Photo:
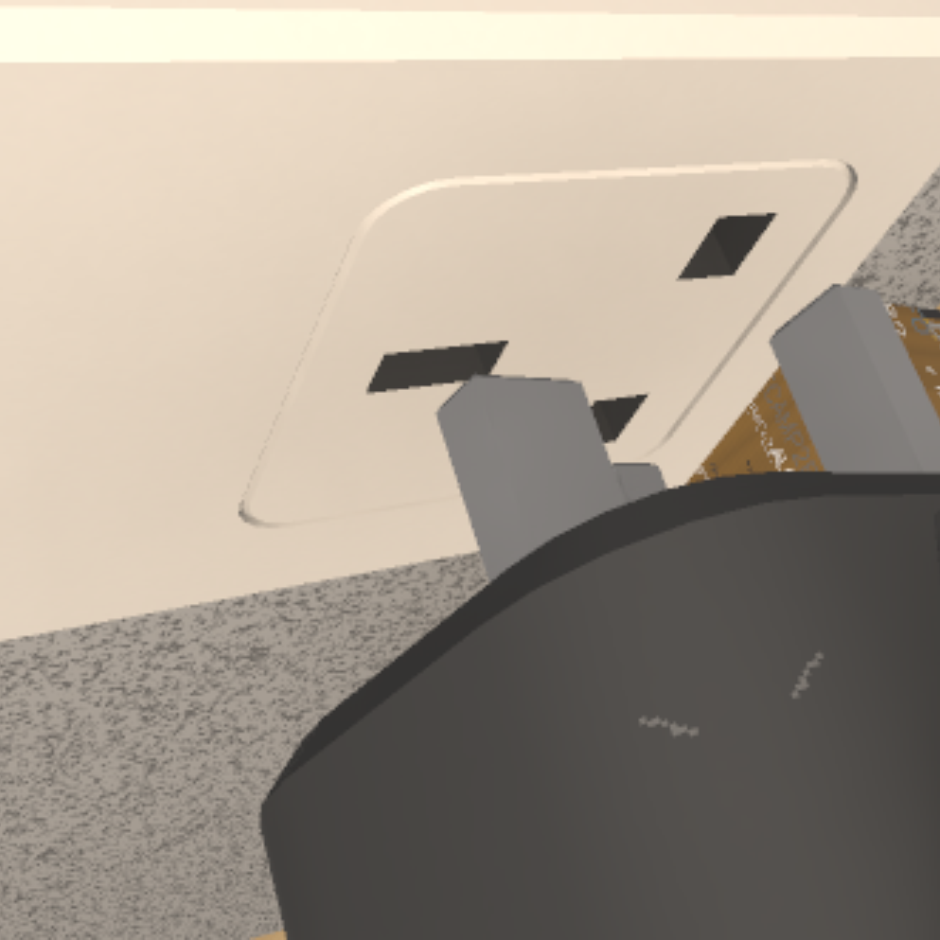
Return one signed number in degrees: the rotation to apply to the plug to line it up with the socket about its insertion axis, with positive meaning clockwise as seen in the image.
-16

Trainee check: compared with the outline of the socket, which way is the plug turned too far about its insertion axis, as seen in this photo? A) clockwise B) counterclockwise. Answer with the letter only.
A

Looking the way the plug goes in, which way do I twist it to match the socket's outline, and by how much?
Counterclockwise, 16°

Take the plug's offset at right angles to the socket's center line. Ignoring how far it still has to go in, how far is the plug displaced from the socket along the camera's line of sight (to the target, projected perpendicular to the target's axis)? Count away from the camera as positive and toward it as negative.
-6.5 mm

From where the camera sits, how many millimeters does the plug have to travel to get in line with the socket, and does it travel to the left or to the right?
2.6 mm, to the left

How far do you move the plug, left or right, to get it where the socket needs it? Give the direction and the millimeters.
2.6 mm left

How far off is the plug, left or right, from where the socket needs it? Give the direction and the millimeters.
2.6 mm right
